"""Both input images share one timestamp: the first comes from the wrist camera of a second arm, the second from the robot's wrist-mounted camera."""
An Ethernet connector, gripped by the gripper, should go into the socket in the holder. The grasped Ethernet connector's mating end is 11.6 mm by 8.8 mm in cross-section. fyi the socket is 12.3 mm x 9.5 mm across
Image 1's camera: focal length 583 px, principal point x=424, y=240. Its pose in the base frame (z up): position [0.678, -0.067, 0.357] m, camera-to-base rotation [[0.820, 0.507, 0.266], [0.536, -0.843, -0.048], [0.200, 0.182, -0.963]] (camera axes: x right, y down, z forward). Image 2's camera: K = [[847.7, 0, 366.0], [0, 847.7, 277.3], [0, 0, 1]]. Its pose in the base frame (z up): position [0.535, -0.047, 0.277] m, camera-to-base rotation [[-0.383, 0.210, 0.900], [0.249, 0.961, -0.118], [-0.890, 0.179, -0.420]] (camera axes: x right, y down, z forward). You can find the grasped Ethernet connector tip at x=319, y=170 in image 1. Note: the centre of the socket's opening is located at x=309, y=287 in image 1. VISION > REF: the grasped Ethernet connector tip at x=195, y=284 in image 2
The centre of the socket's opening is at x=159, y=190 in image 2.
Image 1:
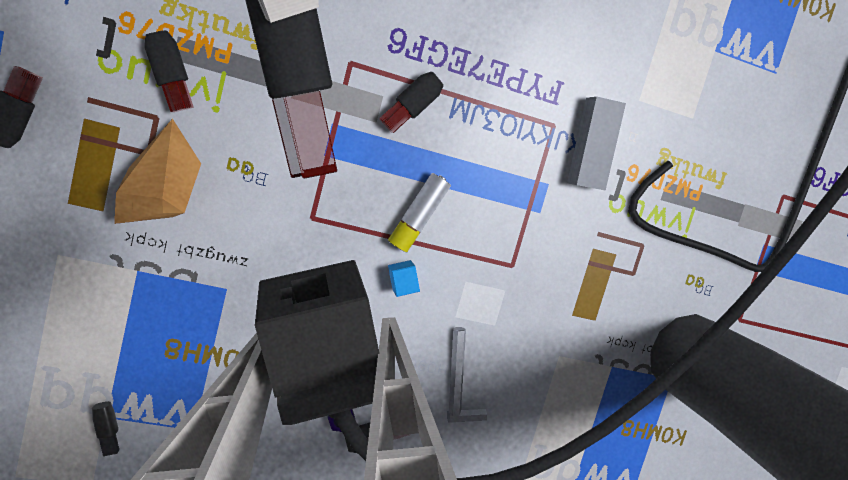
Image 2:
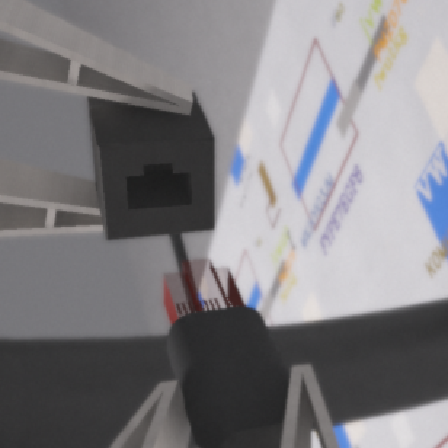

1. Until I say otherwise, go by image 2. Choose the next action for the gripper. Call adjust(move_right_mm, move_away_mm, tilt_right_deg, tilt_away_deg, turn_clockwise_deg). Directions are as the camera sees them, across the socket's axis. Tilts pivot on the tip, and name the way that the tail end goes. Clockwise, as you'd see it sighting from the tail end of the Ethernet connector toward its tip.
adjust(-1.3, -7.4, -2, 0, -1)
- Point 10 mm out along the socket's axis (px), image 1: x=298, y=241
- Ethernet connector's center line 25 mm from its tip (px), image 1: x=289, y=37
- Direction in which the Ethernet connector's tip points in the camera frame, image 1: [0.17, 0.94, 0.30]
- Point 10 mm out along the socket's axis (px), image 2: x=167, y=217
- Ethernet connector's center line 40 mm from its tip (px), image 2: x=256, y=439
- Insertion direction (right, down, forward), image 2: [-0.33, -0.57, 0.75]
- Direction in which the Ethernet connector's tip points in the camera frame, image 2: [-0.37, -0.56, 0.74]
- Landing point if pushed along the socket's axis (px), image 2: x=175, y=219
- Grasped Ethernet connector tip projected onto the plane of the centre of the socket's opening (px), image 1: x=342, y=275

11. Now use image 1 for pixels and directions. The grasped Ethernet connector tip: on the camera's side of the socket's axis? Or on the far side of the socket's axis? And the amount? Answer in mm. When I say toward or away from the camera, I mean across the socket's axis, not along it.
Far side, 2.8 mm

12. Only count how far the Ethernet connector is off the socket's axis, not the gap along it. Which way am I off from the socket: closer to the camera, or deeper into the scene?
Deeper into the scene.

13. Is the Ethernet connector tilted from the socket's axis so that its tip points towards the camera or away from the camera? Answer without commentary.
Towards

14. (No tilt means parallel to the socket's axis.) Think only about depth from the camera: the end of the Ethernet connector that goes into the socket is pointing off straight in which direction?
Toward the camera
